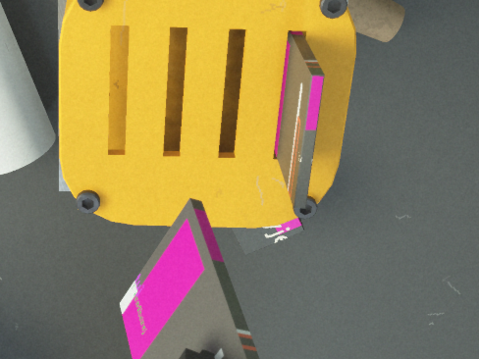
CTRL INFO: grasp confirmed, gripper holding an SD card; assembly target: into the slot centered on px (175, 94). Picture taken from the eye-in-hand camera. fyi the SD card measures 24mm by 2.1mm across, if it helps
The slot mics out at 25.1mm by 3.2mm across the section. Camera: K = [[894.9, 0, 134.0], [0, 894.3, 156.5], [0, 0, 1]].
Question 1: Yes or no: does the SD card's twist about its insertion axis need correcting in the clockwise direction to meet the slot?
No

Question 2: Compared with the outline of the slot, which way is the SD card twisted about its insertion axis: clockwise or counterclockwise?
It's twisted clockwise.

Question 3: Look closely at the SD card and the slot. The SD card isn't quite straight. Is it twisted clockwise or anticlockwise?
clockwise

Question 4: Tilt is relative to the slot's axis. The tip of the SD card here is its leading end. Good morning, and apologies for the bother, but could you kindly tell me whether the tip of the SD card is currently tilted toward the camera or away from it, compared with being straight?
Toward

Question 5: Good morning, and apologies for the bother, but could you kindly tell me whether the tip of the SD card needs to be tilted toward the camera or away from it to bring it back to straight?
Away

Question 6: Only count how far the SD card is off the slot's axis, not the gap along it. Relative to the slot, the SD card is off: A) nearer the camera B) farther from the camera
B

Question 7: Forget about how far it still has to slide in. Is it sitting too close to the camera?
No

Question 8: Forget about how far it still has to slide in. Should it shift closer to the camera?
Yes

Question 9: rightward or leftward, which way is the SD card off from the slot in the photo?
leftward

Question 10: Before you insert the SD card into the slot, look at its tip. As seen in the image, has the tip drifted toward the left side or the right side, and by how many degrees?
The left side, 9.0 degrees
